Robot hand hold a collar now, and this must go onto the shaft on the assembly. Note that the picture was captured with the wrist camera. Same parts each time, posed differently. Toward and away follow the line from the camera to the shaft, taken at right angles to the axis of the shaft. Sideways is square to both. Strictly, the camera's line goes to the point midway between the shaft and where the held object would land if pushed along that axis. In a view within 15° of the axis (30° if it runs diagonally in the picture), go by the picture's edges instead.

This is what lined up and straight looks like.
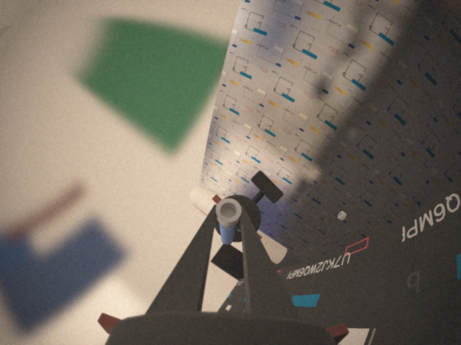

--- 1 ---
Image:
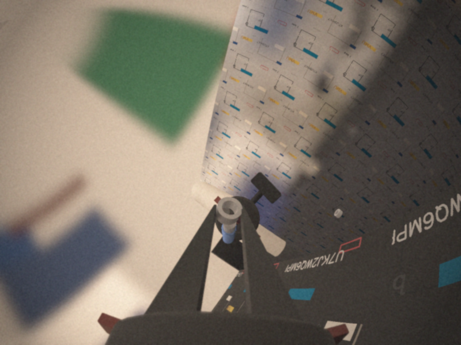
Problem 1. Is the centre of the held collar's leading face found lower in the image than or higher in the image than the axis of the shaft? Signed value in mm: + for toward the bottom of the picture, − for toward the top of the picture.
-2.3

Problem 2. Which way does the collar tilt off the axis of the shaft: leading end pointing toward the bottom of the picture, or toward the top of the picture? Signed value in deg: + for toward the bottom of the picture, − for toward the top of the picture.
13
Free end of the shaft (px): [229, 222]

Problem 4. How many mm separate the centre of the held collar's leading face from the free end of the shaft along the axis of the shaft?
Hard to tell when looking along the axis: about 7 to 28 mm. A side view would settle it.

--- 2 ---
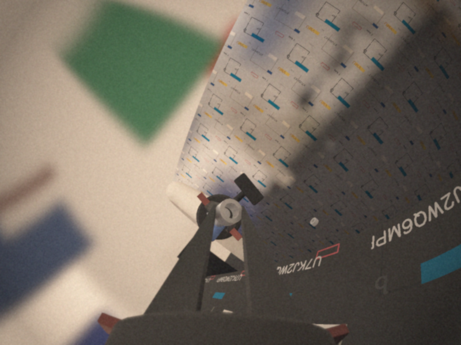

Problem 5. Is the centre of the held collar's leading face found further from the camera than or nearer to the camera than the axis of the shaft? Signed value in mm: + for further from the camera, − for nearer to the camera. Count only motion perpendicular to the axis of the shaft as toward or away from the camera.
-4.1
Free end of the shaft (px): [223, 213]

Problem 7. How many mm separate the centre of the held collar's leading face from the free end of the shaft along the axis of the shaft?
Hard to tell from this far: about 0 to 16 mm. A closer look would help.

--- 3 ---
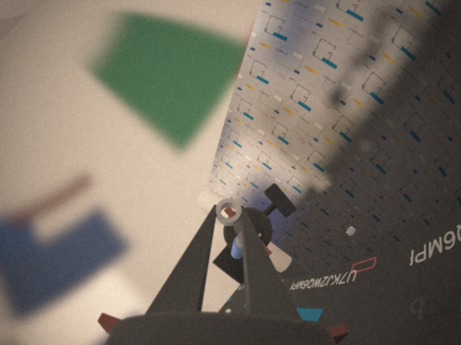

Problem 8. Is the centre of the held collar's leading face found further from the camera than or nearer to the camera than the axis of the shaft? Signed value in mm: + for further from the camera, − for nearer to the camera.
18.2

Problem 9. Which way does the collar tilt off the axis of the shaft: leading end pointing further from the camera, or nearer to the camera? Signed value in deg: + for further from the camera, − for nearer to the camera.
0
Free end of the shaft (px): [244, 237]

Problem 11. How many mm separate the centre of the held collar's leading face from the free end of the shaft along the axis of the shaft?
Hard to tell when looking along the axis: about 0 to 3 mm. A side view would settle it.
